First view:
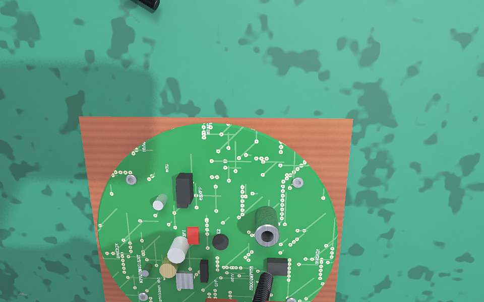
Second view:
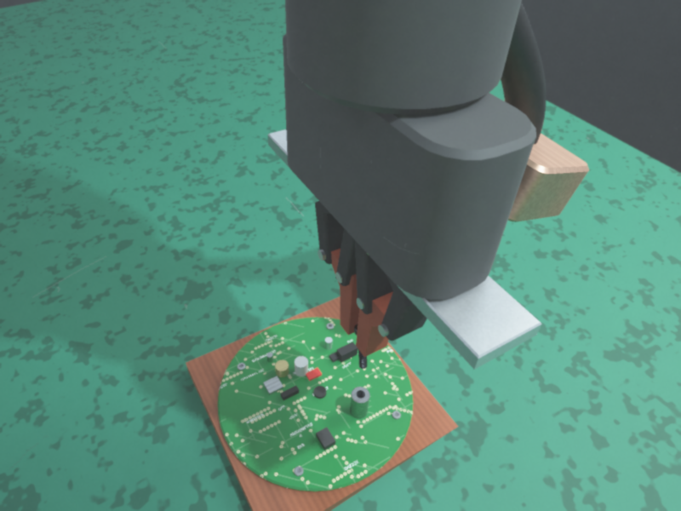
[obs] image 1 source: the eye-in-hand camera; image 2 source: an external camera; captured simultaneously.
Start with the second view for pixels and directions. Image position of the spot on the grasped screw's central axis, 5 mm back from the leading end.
(362, 358)
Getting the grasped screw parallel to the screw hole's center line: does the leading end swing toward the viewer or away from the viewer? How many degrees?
9 deg away
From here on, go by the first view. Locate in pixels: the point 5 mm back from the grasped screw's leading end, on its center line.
(263, 289)
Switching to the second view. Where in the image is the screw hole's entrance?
(360, 394)
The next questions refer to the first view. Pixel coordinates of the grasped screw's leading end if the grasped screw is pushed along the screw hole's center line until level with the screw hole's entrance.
(264, 235)
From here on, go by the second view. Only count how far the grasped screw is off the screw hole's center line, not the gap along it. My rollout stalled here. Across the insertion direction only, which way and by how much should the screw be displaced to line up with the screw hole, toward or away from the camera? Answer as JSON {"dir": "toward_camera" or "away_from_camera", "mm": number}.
{"dir": "toward_camera", "mm": 1}
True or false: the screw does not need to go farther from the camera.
True
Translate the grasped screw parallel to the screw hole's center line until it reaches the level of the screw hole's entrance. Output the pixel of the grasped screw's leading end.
(360, 392)
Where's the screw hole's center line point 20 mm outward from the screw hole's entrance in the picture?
(363, 370)
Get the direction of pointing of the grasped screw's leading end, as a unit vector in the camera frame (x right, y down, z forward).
[0.07, 0.84, 0.54]
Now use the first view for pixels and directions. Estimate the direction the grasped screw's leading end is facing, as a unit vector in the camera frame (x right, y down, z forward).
[0.25, -0.25, 0.93]
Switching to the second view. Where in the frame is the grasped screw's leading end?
(363, 366)
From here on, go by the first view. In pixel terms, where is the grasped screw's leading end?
(266, 277)
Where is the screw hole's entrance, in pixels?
(267, 236)
